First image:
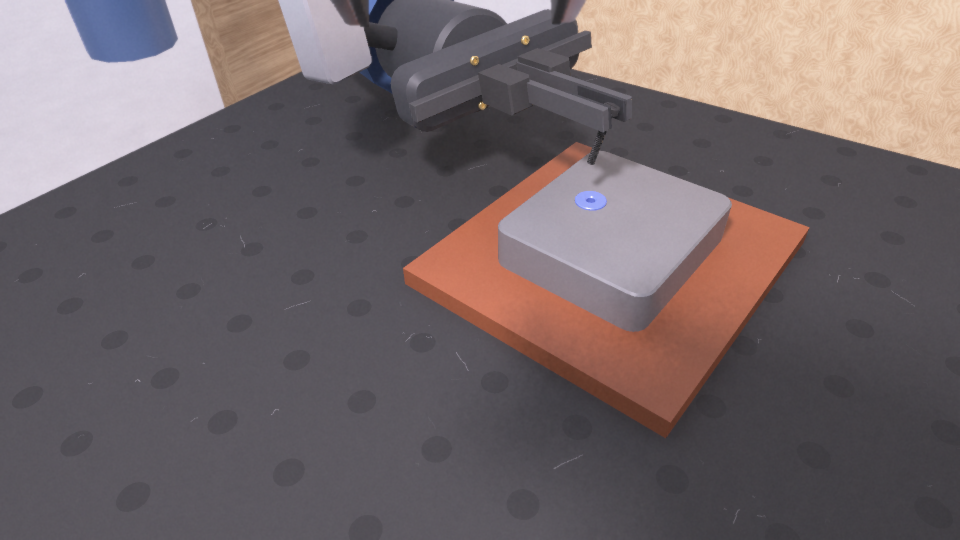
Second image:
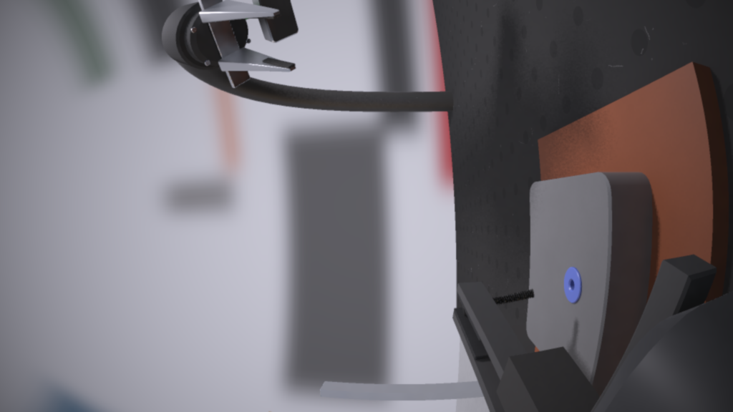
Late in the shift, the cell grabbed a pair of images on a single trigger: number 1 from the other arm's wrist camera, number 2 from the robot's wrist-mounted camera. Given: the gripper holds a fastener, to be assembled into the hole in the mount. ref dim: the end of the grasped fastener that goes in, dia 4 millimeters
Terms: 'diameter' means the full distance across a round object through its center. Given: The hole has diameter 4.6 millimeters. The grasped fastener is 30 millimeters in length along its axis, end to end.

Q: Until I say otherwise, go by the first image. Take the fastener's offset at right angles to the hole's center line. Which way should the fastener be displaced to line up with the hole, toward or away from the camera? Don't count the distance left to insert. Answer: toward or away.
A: toward

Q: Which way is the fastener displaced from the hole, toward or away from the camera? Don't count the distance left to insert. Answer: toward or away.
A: away

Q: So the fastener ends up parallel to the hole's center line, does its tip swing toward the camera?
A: no

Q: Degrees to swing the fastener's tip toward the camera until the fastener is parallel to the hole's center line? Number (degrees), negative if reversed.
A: -5

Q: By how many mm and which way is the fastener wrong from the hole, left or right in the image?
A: 2.1 mm left

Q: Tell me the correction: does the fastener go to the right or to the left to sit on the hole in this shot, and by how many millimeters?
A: To the right, 2.1 millimeters

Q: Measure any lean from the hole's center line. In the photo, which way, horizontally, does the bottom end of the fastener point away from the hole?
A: Left

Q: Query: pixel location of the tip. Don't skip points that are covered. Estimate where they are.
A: (590, 162)

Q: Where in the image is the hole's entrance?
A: (590, 199)

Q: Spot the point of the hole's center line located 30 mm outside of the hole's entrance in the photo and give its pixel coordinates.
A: (596, 146)

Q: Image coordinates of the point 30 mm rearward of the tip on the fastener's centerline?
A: (611, 106)

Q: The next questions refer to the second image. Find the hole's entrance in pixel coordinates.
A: (571, 285)

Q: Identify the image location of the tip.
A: (533, 293)

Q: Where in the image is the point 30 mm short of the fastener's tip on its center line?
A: (463, 307)

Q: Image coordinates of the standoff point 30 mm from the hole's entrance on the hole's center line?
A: (508, 291)

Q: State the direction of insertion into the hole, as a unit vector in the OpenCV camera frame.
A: [0.99, -0.04, -0.14]

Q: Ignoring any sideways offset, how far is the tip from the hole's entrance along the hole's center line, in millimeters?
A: 19.9 mm

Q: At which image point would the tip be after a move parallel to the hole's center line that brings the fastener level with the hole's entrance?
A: (574, 288)

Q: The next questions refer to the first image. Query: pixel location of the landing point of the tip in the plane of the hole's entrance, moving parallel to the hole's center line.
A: (586, 196)

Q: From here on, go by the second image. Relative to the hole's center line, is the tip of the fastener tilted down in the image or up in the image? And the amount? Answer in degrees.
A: up, 7°

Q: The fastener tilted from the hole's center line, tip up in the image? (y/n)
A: yes
